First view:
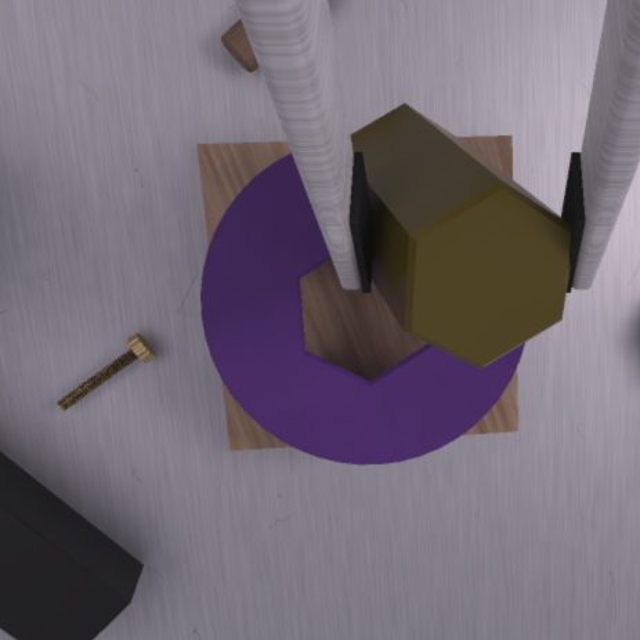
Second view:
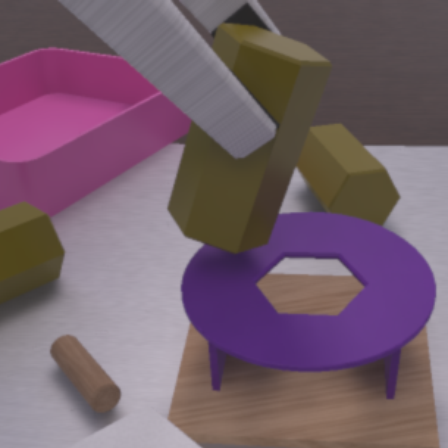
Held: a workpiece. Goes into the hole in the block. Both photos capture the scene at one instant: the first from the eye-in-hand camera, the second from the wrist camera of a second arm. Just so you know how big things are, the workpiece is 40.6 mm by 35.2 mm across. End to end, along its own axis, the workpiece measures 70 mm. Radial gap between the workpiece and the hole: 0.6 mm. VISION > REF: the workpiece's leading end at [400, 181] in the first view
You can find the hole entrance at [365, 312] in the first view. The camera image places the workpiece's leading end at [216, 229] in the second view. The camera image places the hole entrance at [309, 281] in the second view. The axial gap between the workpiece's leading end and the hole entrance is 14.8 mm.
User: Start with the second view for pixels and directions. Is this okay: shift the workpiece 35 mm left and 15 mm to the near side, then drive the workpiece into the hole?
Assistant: No. That move goes the wrong way. Tilt the workpiece's tail end 20° left and 10° to the near side, pivoting on its tip. Roll it 3° counterclockwise, as seen from its tail end. Shift the workpiece 35 mm right and 15 mm to the near side. Then slide it straight in.
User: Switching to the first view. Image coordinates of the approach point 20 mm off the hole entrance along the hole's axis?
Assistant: [366, 320]
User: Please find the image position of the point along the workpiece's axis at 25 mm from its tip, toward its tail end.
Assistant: [427, 210]
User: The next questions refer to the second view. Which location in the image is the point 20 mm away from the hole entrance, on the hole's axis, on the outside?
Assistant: [311, 237]
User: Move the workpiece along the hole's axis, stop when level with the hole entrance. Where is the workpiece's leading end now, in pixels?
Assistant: [218, 261]
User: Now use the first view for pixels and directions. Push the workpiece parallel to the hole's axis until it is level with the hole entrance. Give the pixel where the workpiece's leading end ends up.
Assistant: [397, 182]
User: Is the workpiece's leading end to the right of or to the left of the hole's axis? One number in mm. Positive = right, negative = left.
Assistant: 10
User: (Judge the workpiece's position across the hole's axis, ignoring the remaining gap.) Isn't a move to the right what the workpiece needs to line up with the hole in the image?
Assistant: No
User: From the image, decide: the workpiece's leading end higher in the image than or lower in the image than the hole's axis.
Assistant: Higher
